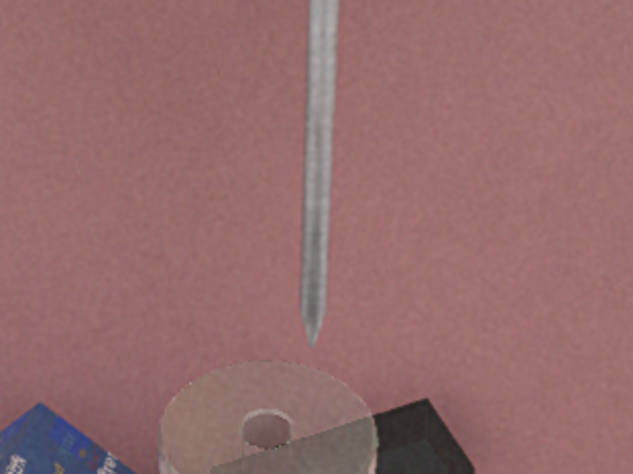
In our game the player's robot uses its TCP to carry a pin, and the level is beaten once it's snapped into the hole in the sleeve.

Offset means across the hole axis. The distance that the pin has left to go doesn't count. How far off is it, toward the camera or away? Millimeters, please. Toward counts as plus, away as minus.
-3 mm
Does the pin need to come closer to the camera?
Yes.
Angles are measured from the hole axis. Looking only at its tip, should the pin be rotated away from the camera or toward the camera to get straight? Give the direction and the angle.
Away from the camera, 13°
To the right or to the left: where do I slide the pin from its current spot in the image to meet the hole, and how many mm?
To the left, 3 mm
